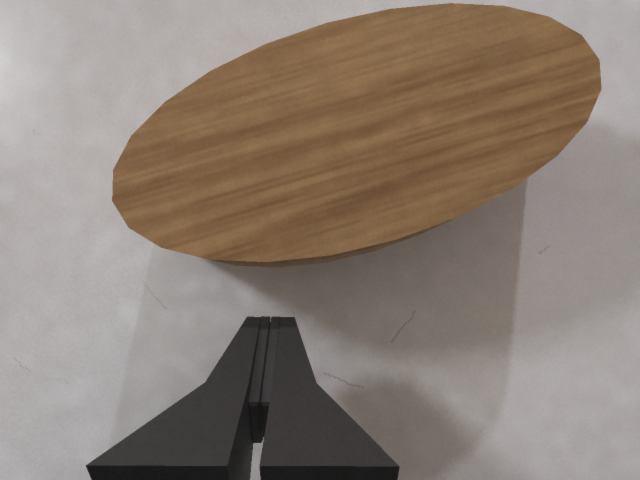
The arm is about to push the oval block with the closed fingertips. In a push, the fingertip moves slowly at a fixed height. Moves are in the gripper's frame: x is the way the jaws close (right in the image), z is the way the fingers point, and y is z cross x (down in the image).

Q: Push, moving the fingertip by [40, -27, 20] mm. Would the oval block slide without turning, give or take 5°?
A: No.
